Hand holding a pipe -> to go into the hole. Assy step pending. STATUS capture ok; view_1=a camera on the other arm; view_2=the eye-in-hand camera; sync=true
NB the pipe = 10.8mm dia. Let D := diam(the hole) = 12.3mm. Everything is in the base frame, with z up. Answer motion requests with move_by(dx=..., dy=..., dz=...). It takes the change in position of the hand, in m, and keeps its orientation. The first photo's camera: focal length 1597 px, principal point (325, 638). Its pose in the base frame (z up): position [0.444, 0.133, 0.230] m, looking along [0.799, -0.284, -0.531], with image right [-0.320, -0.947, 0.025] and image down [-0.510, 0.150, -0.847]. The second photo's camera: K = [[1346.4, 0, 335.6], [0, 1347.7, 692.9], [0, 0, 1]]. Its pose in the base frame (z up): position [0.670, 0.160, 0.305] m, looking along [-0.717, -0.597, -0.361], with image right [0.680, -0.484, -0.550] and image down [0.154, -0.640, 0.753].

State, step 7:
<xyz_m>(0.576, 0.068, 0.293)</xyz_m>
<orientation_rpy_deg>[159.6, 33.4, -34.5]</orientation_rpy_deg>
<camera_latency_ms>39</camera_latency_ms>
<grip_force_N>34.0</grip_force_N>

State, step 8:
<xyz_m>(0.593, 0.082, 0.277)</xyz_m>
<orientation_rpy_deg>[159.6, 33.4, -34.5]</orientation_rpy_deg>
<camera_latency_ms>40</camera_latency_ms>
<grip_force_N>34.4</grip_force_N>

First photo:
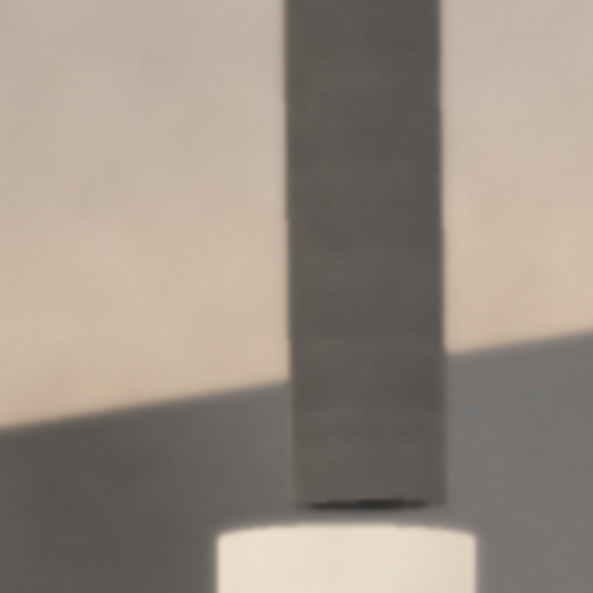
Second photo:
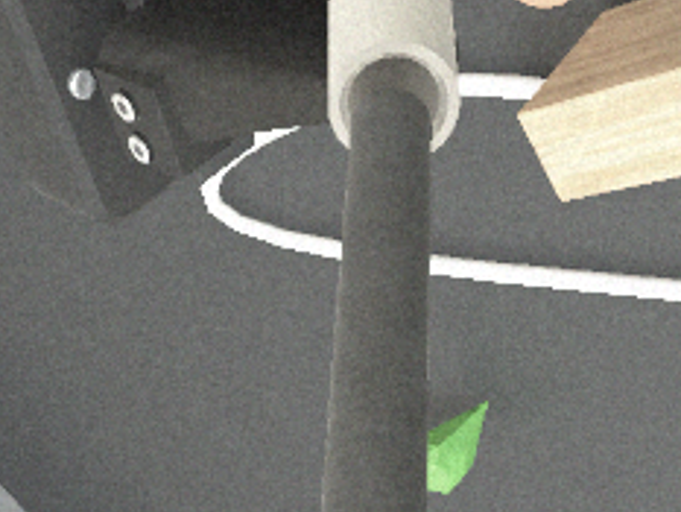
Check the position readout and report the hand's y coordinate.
0.082 m
